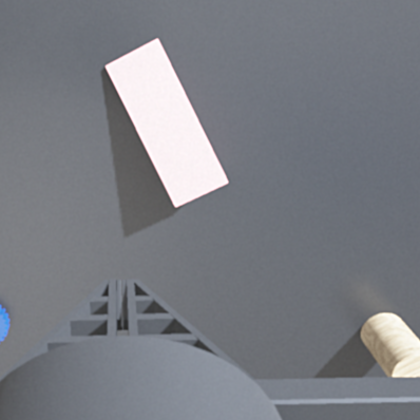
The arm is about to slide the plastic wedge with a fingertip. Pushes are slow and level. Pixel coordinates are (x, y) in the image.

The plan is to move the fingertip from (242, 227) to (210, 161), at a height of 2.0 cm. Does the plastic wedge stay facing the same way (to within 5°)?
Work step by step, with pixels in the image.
In the image, it goes mostly up.
The center of mass is at (174, 139). Projected to the push's height, it's at (176, 144).
The push's line passes right of the center of mass.
Pushing up, right of the center of mass, turns it counterclockwise.
Answer: No
